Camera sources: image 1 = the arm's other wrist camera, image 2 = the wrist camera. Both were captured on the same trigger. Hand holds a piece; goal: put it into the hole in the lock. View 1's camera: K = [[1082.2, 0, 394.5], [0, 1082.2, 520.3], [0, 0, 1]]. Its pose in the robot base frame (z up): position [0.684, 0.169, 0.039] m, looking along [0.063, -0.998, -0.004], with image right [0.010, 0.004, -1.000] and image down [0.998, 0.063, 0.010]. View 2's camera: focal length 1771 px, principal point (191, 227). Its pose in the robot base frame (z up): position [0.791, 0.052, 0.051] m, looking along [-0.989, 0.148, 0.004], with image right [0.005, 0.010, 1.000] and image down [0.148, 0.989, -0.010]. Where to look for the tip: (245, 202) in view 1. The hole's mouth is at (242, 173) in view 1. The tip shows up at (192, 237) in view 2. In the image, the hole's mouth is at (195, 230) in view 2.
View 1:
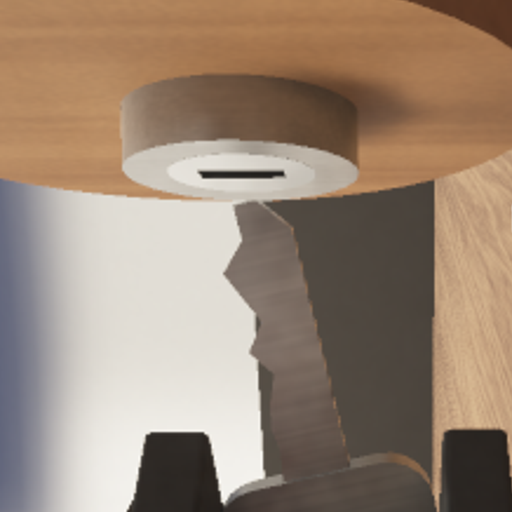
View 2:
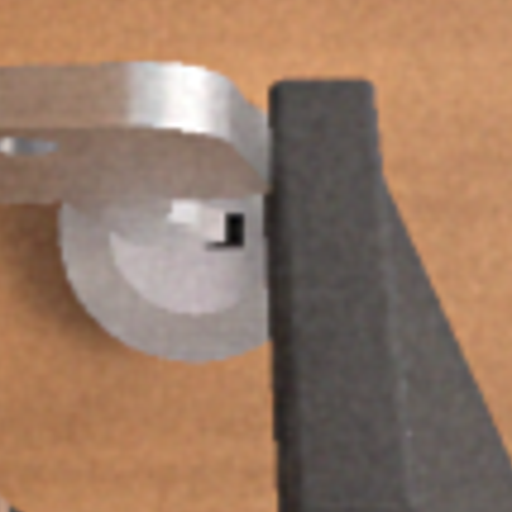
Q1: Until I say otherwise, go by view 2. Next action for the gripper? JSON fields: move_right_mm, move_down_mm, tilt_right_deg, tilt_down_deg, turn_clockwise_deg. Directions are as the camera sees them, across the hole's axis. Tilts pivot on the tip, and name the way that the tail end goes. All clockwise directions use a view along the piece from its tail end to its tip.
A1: {"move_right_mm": 0.3, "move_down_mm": -0.1, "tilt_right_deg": 12, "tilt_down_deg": 17, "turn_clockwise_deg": 0}
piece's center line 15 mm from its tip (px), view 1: (287, 366)
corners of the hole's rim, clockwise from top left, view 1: (196, 169), (283, 169), (286, 177), (202, 178)
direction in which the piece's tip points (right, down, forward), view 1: [-0.21, -0.91, -0.35]
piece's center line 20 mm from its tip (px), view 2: (128, 191)
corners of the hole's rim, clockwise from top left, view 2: (145, 213), (245, 212), (245, 248), (145, 249)
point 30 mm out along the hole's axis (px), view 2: (199, 307)
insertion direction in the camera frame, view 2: [-0.01, -0.15, 0.99]
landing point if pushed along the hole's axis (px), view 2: (191, 232)
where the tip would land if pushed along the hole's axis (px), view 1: (244, 173)
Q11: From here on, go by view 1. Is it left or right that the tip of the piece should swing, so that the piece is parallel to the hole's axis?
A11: right
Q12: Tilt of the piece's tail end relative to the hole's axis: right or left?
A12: right
